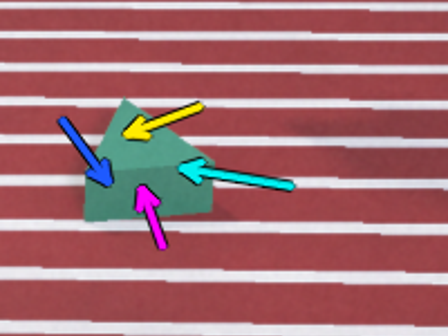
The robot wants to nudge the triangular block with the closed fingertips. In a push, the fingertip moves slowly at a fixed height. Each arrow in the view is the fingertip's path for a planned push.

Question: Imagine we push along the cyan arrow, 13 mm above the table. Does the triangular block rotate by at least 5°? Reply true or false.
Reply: true
